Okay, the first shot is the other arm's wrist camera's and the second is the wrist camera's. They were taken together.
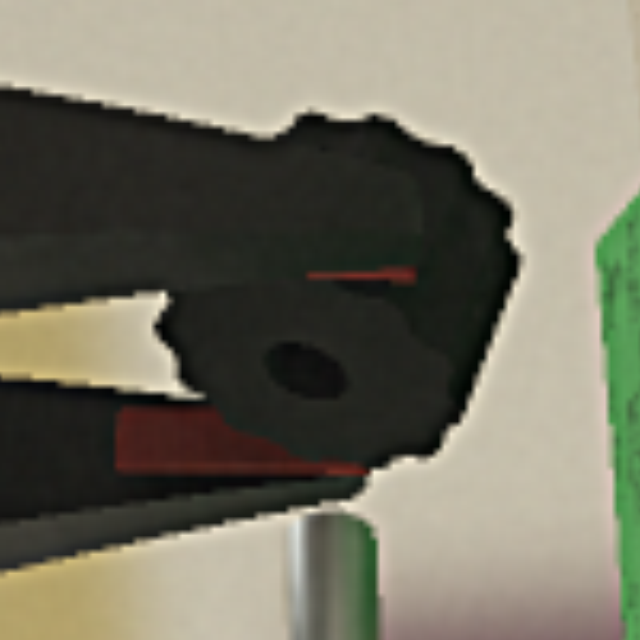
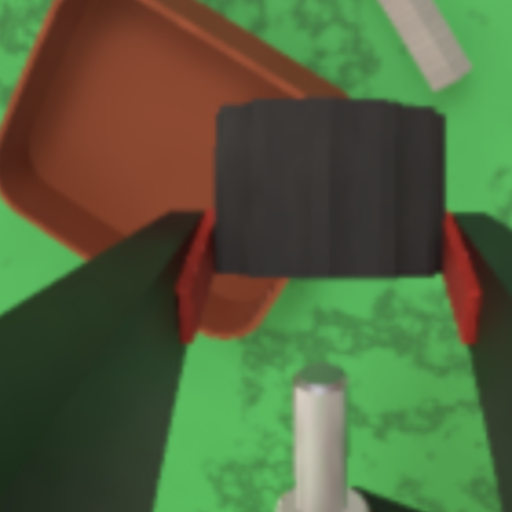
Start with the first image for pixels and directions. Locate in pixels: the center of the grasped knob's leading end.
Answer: x=305, y=371
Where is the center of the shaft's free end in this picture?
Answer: x=329, y=527
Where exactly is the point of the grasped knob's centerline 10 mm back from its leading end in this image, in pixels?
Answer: x=340, y=298
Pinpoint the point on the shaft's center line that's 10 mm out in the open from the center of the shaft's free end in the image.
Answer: x=325, y=436
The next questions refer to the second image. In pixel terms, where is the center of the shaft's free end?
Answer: x=321, y=373
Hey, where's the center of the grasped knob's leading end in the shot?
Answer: x=328, y=272
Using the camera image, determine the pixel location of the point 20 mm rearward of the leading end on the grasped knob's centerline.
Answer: x=330, y=122
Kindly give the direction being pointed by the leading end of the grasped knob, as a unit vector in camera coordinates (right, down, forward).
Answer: [-0.01, 1.00, 0.00]
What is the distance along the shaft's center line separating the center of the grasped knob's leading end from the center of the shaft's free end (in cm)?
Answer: 1.69 cm
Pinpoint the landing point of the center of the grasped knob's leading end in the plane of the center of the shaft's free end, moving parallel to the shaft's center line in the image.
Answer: x=327, y=380
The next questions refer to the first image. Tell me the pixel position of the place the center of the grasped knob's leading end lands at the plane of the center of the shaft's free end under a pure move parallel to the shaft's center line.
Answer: x=311, y=522
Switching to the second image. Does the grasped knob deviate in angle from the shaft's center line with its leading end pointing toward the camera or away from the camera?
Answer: Toward
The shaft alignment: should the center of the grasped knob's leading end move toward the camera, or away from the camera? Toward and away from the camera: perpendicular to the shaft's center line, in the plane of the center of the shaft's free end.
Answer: Away
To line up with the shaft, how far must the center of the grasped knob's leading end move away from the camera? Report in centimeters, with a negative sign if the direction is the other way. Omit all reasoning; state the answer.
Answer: +0.17
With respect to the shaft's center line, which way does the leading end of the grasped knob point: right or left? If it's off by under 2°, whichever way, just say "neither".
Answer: neither
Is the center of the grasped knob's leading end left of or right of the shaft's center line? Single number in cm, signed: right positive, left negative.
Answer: +0.10
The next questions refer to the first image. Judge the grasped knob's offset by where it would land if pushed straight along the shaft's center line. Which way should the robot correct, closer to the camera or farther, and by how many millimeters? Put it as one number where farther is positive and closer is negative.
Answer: +1.1 mm
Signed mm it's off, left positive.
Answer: 1.6 mm
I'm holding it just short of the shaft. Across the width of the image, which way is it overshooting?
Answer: To the left.
